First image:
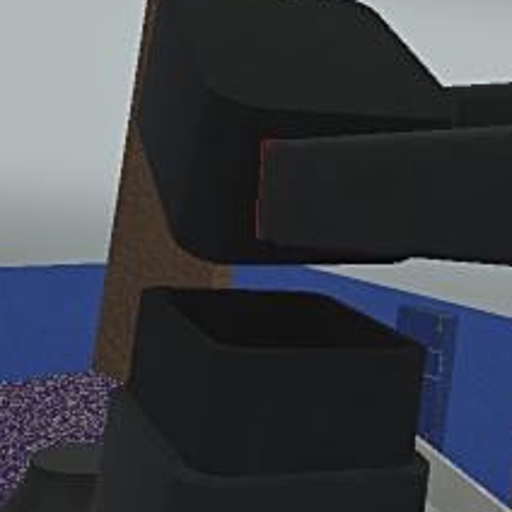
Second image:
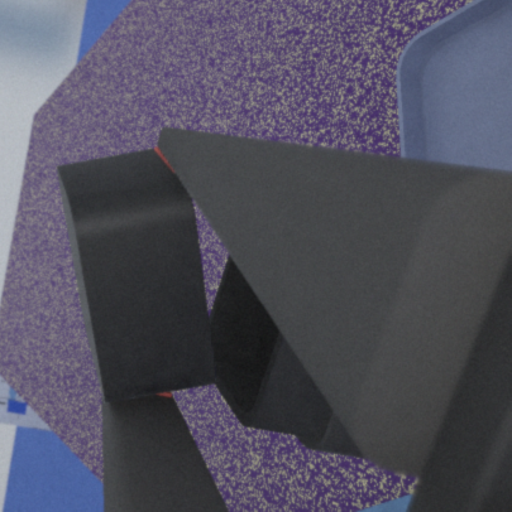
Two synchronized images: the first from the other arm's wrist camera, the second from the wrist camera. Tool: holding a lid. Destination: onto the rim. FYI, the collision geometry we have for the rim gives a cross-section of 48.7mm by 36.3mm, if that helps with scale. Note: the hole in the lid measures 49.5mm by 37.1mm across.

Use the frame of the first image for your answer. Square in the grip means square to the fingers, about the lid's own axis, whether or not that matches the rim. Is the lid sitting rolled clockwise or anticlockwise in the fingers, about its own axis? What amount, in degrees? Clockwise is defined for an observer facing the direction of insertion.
0 degrees

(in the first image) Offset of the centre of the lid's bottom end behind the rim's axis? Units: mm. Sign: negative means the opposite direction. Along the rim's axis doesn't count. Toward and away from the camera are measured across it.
+10

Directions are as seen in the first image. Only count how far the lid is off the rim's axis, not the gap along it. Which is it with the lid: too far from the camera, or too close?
Too far from the camera, 10 mm.

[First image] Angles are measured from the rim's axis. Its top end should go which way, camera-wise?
Away from the camera.

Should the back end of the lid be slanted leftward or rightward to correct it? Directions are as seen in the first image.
It should be slanted leftward.

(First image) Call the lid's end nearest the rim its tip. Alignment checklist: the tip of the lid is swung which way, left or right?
left
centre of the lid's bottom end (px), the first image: [270, 179]
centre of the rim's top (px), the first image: [277, 317]
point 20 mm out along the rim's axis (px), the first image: [293, 198]
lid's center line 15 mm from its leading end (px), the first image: [288, 105]
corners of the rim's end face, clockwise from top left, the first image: [134, 285], [321, 291], [439, 353], [214, 353]
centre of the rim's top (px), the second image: [246, 313]
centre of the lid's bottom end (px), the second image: [181, 259]
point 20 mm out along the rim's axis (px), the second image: [176, 300]
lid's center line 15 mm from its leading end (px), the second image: [124, 269]
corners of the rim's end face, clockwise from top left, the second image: [243, 207], [311, 256], [249, 436], [196, 356]
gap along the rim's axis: 22 mm
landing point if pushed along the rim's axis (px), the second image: [258, 274]
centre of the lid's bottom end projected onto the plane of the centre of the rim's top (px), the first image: [253, 302]
